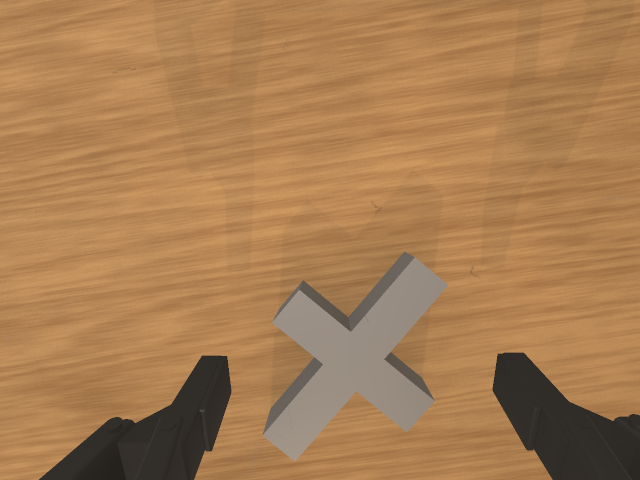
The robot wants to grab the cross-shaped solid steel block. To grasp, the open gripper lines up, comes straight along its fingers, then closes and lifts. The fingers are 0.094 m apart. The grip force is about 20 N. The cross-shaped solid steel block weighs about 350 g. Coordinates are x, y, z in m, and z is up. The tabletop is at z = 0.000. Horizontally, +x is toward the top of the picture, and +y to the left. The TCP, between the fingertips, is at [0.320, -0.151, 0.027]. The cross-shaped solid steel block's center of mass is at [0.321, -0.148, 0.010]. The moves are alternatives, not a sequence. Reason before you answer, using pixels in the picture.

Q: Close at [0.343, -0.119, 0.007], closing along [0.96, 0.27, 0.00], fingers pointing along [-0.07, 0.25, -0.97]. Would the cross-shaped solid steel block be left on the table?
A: Open fingertips: [246, 184] and [310, 405]
Their height above the table: 0.007 m
Way in: a finger hits the cross-shaped solid steel block at [332, 417].
Answer: Yes.

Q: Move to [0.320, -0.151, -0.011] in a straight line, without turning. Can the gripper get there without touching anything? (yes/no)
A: Path of the gripper's tip: [360, 372] to [354, 338]
Height above the table: 0.027 m to -0.011 m
After 0.026 m, a finger hits the table at [240, 364].
Answer: no

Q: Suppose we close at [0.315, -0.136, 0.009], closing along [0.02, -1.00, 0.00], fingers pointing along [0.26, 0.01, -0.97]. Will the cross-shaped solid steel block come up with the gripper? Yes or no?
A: Open fingertips: [205, 366] and [438, 364]
Their height above the table: 0.009 m
Way in: clear.
The fingers overlap it by 0.013 m from their tips.
Width at the pads: 0.059 m
Once gripped, the pads press on it about 20° from head-on.
Weight: about 350 g
Center of mass: [352, 352]
The pads can hold that.
Answer: Yes

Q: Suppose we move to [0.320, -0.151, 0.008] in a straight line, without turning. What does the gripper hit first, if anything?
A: Path of the gripper's tip: [360, 372] to [357, 353]
Height above the table: 0.027 m to 0.008 m
Nothing is in the way.
Answer: Nothing

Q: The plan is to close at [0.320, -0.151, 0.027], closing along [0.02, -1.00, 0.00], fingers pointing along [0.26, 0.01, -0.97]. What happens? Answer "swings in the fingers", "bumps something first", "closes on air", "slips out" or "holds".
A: Open fingertips: [229, 373] and [494, 371]
Their height above the table: 0.027 m
Way in: clear.
Between the pads: nothing. They close 0.005 m short of it.
Answer: closes on air

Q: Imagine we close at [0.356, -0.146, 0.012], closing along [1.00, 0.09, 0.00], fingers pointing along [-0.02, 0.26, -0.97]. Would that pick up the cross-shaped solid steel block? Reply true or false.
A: Open fingertips: [337, 144] and [358, 383]
Their height above the table: 0.012 m
Way in: a finger hits the cross-shaped solid steel block at [387, 397].
Answer: false

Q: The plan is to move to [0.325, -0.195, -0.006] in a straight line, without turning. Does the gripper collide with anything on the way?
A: Path of the gripper's tip: [360, 372] to [456, 330]
Height above the table: 0.027 m to -0.006 m
After 0.030 m, a finger hits the cross-shaped solid steel block at [298, 333].
Answer: Yes
